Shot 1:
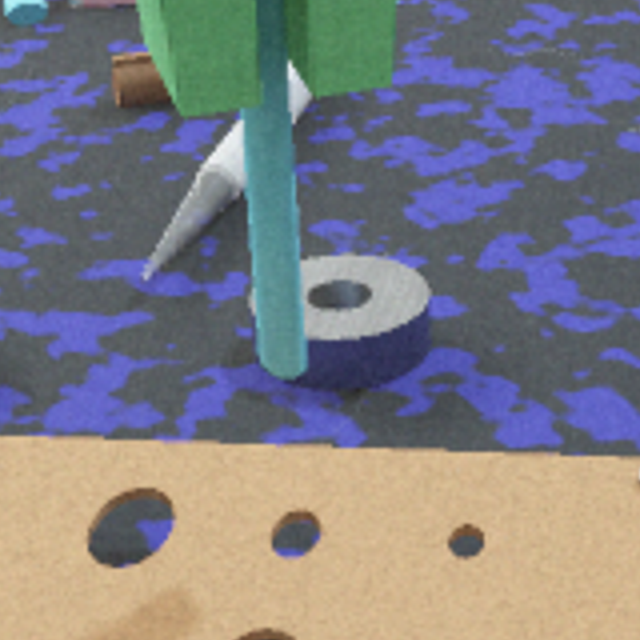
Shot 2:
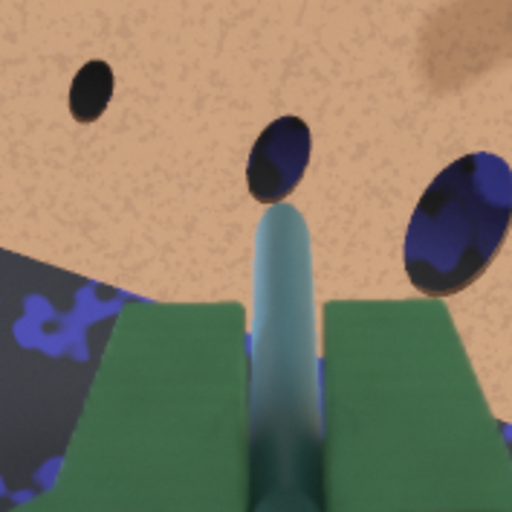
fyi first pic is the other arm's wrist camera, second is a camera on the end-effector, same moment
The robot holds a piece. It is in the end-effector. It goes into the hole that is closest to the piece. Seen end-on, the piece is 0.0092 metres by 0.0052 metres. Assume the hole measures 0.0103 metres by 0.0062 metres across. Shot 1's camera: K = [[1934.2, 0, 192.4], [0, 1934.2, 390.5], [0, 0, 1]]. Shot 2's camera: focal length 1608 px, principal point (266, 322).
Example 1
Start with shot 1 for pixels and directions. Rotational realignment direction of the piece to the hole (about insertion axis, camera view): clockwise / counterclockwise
clockwise
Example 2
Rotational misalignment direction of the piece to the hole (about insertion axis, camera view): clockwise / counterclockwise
counterclockwise
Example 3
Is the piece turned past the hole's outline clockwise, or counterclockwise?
counterclockwise
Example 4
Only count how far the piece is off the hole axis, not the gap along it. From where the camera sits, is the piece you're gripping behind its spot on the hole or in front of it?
In front
